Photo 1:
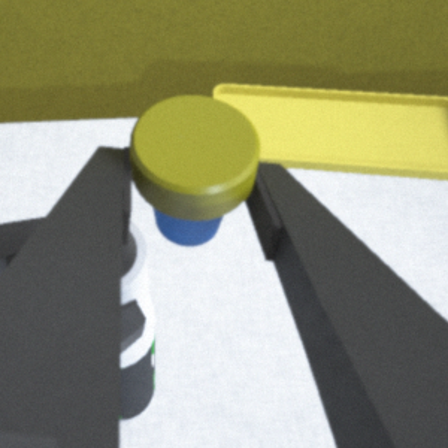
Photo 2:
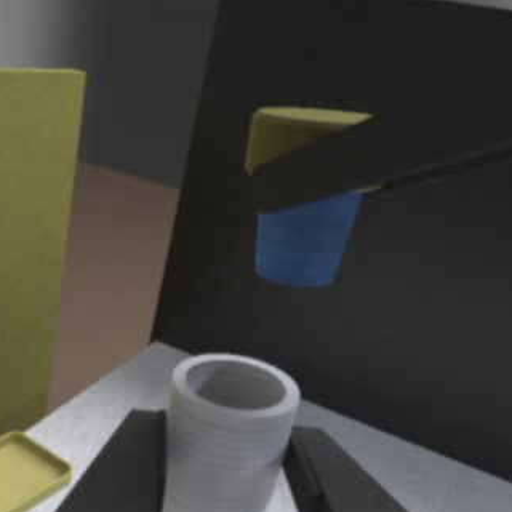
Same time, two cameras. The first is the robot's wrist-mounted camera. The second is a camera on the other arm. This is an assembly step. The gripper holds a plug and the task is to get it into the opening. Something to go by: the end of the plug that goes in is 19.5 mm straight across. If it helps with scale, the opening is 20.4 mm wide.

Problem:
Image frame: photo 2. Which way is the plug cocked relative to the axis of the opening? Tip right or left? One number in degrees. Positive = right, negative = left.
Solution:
+2
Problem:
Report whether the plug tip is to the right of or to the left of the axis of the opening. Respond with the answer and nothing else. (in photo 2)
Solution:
right
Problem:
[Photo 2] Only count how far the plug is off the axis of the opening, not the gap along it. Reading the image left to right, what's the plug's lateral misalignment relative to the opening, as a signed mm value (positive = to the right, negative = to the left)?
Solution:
+7 mm
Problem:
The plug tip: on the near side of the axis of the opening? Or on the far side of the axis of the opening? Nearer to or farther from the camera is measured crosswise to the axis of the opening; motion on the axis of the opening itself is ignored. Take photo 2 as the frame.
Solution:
far side
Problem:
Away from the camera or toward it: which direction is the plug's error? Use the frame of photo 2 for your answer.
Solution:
Away from the camera.
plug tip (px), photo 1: (187, 218)
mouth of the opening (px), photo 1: (100, 250)
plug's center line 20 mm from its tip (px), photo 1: (191, 170)
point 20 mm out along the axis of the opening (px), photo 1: (95, 212)
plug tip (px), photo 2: (293, 273)
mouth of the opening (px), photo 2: (235, 383)
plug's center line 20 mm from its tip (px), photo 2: (313, 176)
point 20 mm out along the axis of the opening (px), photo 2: (254, 290)
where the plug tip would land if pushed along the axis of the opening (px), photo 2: (276, 345)
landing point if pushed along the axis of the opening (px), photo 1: (184, 250)
